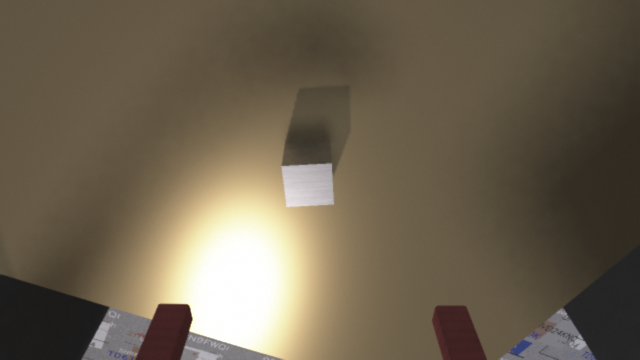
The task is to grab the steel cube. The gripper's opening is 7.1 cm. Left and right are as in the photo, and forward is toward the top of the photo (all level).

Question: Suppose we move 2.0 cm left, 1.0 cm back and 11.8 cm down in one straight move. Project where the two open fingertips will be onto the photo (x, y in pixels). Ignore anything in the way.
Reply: (214, 152) and (342, 153)

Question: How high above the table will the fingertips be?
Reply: -1.3 cm

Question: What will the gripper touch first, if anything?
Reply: The table
